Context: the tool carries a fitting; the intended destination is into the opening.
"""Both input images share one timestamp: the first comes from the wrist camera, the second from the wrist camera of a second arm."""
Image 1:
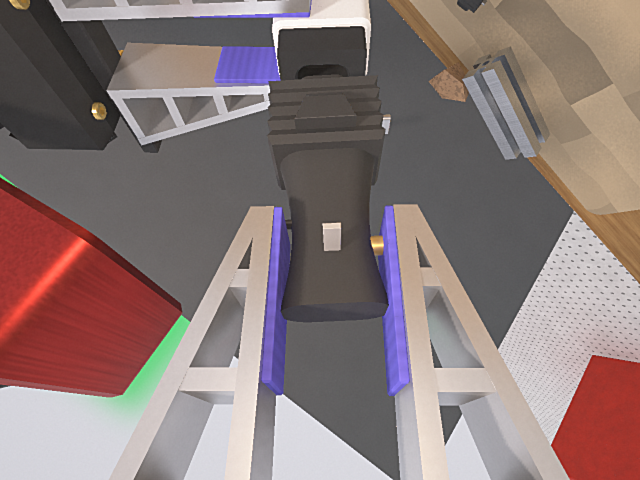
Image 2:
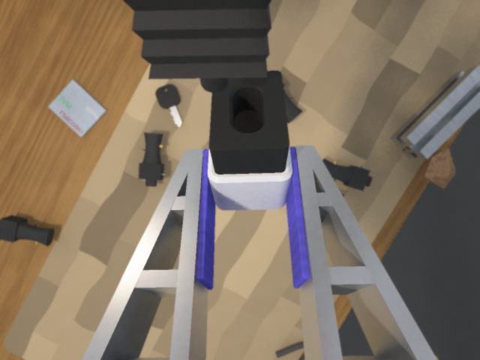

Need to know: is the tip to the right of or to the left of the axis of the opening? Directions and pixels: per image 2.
left
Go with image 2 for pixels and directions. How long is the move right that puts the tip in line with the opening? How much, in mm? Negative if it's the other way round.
5.5
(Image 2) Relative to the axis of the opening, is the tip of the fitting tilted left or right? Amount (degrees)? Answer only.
left, 2°
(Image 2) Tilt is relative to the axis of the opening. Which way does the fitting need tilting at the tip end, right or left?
Right
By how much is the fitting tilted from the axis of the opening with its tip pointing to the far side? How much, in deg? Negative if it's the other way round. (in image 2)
-2
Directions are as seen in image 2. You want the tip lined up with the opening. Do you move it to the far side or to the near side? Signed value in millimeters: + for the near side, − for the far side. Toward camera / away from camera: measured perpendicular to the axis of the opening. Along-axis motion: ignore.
0.5
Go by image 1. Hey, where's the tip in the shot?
[322, 83]
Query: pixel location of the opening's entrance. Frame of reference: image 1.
[322, 77]
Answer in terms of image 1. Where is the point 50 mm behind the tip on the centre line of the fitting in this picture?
[334, 297]
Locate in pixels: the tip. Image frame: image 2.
[215, 72]
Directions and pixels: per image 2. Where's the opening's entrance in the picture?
[248, 107]
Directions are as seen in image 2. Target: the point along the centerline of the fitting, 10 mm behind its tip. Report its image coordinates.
[209, 15]
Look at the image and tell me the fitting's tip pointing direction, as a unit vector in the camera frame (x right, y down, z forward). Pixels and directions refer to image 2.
[0.01, 0.53, 0.85]
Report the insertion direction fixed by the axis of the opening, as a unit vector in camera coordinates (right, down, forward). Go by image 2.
[0.04, 0.51, 0.86]
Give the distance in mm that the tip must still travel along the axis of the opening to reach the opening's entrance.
8.7 mm
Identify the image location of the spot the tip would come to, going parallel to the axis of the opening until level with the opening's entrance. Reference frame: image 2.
[220, 107]
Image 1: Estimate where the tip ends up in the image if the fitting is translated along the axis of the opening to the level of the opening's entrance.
[322, 57]
